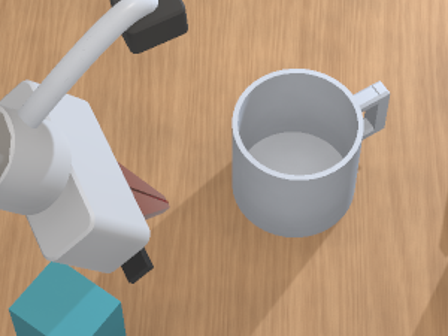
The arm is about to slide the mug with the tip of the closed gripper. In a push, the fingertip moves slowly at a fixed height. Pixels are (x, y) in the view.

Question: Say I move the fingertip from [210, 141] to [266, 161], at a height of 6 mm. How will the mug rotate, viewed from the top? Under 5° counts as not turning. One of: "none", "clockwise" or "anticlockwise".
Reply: none

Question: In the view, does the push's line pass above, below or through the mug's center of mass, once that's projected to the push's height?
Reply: Through it

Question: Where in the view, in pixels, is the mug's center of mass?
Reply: [302, 155]
